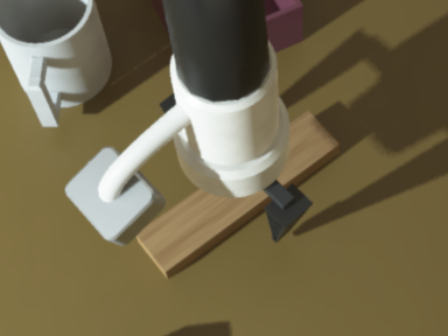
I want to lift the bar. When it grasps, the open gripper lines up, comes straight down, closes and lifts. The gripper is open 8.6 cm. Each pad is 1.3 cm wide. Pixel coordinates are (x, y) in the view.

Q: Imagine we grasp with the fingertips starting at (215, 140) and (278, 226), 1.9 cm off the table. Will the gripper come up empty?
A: Yes
